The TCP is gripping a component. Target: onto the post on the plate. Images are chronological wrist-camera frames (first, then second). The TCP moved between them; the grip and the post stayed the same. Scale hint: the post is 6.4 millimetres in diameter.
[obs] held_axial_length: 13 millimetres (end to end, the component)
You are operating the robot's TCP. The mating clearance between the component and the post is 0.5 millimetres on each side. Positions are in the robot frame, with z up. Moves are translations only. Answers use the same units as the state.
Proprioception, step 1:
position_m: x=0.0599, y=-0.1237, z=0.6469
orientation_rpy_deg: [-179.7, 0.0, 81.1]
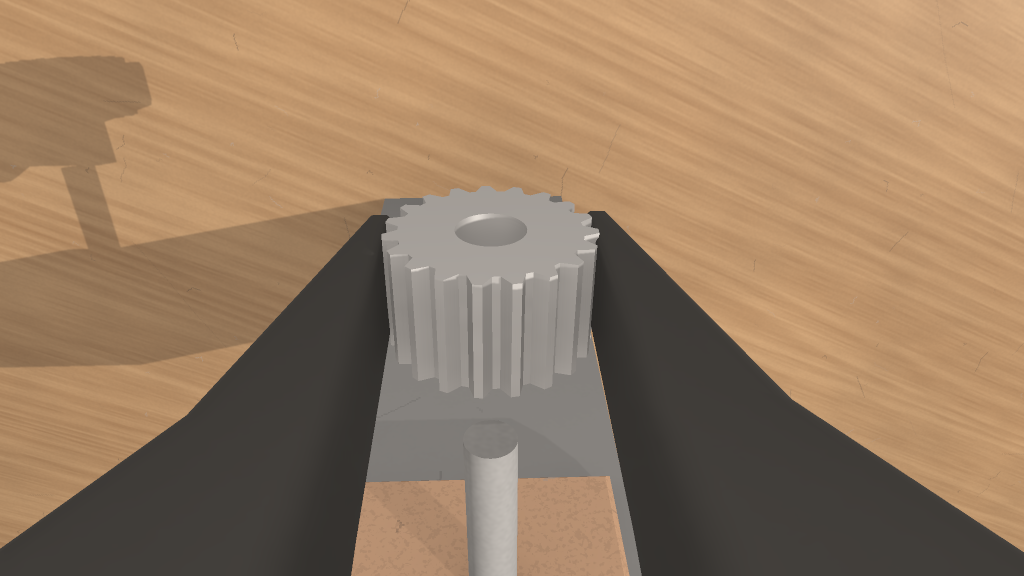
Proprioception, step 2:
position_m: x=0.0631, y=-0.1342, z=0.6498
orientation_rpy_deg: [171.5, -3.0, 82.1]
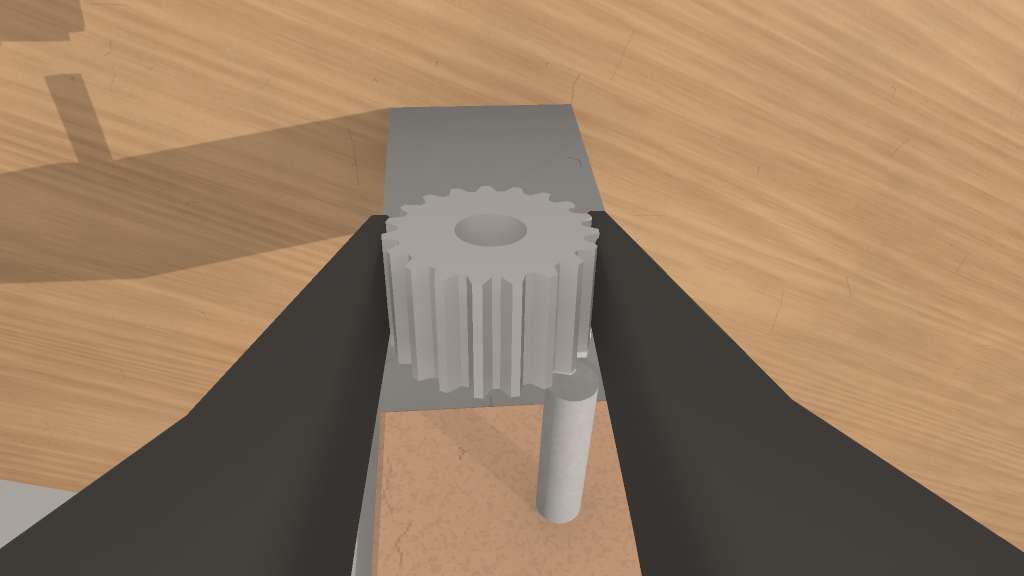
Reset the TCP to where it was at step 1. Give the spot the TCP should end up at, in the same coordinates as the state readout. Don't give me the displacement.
x=0.0599, y=-0.1237, z=0.6469
